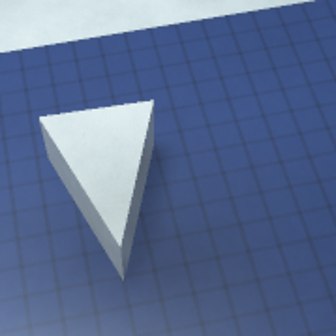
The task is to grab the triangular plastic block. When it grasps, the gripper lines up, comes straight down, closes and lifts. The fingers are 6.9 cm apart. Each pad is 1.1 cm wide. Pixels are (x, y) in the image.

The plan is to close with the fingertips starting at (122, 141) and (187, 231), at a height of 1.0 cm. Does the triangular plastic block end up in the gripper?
No
